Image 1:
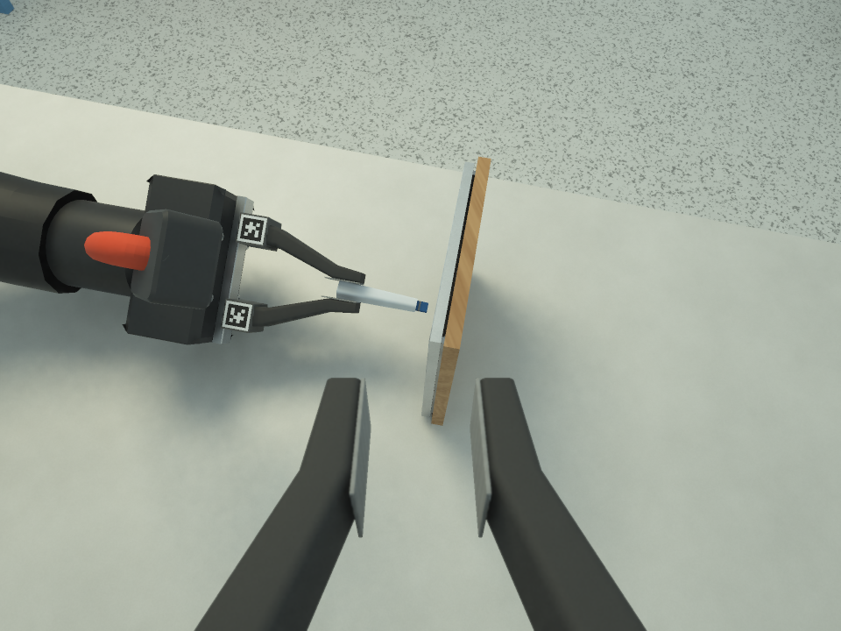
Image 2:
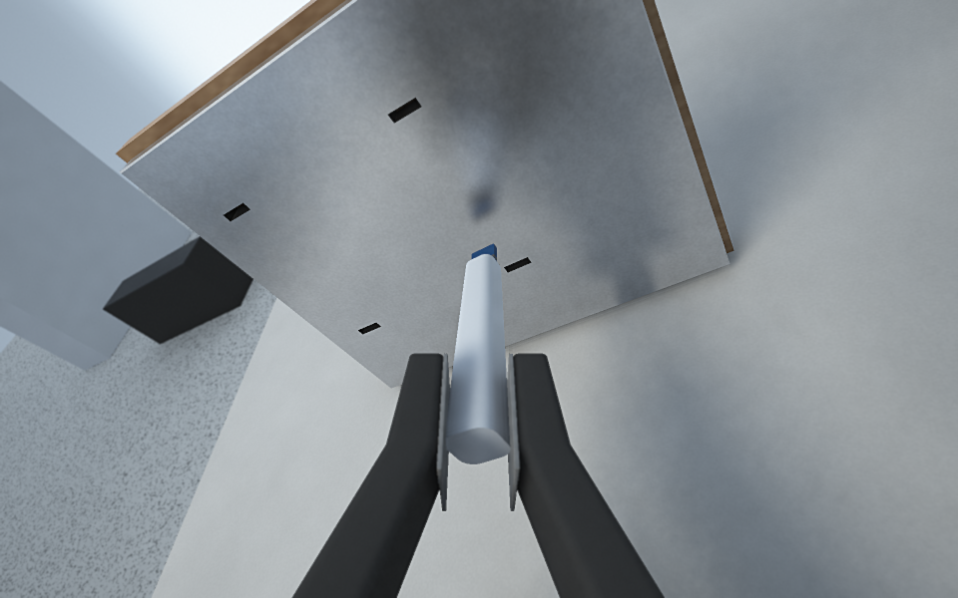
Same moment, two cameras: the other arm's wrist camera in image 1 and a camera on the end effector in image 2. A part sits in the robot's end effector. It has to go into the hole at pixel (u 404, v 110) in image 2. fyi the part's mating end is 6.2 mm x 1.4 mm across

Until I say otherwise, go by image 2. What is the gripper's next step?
Tilt the part's rear end 2° right and 4° away from the camera, pivoting on its tip. Move the part 19.5 mm left and 29.4 mm toward the camera. Then guide it straight in.
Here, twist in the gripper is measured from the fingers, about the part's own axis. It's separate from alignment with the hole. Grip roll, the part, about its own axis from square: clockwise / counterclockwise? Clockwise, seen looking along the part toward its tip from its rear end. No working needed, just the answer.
Counterclockwise
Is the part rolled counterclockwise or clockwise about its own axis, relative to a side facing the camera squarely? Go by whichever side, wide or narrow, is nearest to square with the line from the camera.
Counterclockwise
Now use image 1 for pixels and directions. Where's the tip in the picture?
(427, 307)
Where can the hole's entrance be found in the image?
(443, 278)
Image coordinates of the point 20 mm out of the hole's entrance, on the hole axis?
(405, 271)
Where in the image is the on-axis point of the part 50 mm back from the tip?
(342, 290)
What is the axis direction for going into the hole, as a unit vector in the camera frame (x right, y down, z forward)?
[0.98, 0.18, -0.06]
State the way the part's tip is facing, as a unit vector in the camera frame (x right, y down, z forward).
[0.98, 0.21, 0.01]
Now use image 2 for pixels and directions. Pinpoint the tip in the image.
(484, 250)
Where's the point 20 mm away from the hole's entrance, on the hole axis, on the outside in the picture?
(393, 163)
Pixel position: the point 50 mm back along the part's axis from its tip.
(477, 432)
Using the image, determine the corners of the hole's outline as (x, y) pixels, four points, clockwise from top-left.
(387, 114), (415, 97), (422, 106), (394, 123)
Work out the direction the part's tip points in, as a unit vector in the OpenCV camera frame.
[0.03, -0.65, 0.76]
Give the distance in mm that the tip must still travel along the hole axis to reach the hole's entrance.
6.9 mm
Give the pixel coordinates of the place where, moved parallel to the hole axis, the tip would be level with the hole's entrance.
(484, 232)
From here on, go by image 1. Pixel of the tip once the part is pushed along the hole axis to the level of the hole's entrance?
(439, 310)
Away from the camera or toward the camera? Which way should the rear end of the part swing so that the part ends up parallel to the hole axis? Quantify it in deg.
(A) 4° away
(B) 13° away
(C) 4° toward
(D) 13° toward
A
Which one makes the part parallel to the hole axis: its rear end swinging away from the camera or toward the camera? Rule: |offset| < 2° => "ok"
Away
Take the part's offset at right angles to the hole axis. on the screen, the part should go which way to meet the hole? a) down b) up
b
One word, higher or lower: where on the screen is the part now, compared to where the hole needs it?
lower
